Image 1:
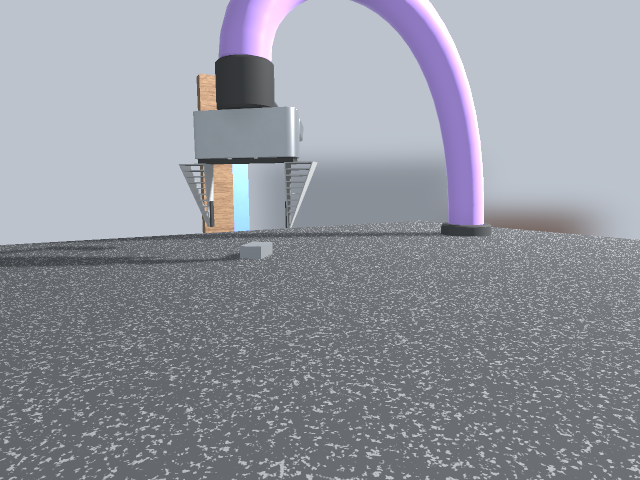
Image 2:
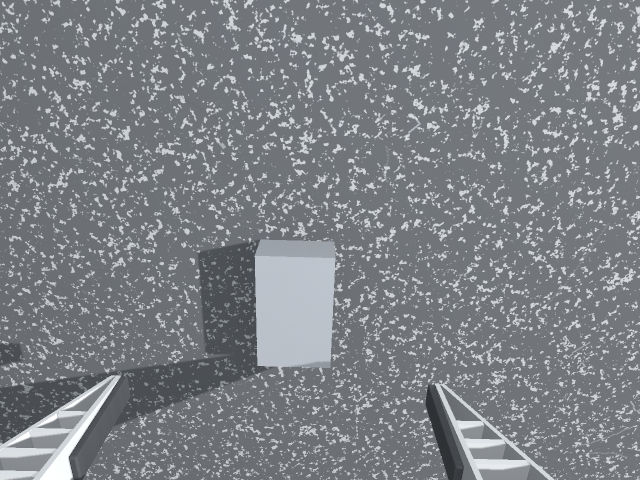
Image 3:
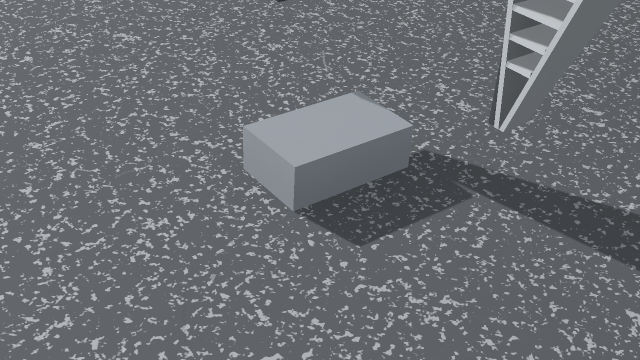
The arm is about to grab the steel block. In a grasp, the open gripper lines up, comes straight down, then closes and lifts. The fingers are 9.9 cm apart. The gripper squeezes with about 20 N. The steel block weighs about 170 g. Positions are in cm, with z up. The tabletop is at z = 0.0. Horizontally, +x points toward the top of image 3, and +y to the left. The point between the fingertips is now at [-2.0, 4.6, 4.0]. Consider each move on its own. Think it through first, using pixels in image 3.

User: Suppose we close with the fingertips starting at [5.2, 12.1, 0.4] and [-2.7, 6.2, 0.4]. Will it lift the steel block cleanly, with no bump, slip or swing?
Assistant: Open fingertips: [176, 50] and [322, 161]
Their height above the table: 0.4 cm
Way in: a finger hits the steel block at [337, 128].
Answer: No.

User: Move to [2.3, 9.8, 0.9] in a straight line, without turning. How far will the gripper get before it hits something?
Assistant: Path of the gripper's tip: [379, 52] to [225, 72]
Height above the table: 4.0 cm to 0.9 cm
After 5.8 cm, a finger hits the steel block at [352, 127].
Answer: About 5.8 cm

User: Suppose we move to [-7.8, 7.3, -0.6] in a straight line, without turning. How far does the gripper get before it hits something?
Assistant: Path of the gripper's tip: [379, 52] to [282, 286]
Height above the table: 4.0 cm to -0.6 cm
After 7.0 cm, a finger hits the table at [213, 168].
Answer: About 7.0 cm

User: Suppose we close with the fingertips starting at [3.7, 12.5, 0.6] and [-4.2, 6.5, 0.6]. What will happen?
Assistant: Open fingertips: [159, 61] and [312, 179]
Their height above the table: 0.6 cm
Way in: a finger hits the steel block at [327, 153].
Answer: A finger hits the steel block on the way in.

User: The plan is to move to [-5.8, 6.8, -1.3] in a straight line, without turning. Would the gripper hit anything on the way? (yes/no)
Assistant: Path of the gripper's tip: [379, 52] to [298, 261]
Height above the table: 4.0 cm to -1.3 cm
After 5.3 cm, a finger hits the table at [239, 135].
Answer: yes

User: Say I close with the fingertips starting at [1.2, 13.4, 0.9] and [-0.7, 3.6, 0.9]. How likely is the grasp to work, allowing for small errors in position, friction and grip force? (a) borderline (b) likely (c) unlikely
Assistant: Open fingertips: [123, 83] and [396, 120]
Their height above the table: 0.9 cm
Way in: clear.
The fingers overlap it by 0.7 cm from their tips.
They only catch its edge, so the first finger pushes it aside.
Answer: c
